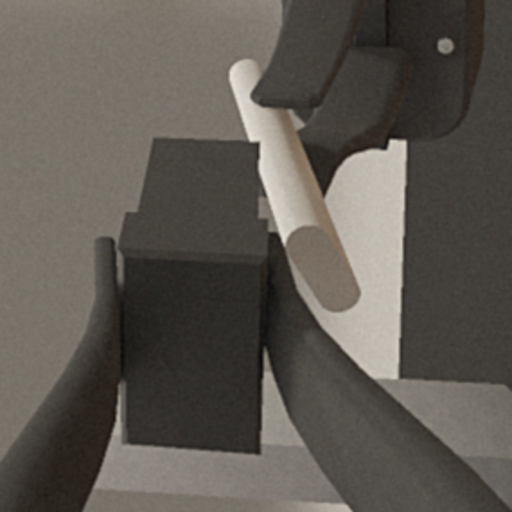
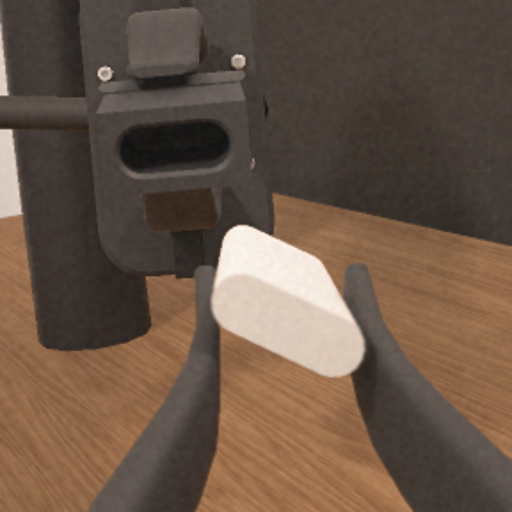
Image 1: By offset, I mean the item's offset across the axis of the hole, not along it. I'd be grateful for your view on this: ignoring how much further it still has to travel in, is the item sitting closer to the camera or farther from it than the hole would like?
farther
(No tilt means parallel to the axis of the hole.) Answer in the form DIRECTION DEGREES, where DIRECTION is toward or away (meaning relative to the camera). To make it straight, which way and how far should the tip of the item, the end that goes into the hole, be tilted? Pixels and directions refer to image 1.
toward 2
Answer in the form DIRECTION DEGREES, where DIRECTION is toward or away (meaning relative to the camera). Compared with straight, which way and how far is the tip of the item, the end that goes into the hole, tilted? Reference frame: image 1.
away 2
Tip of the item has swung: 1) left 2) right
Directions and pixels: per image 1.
2
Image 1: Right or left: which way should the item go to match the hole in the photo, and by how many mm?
Left, 22.0 mm
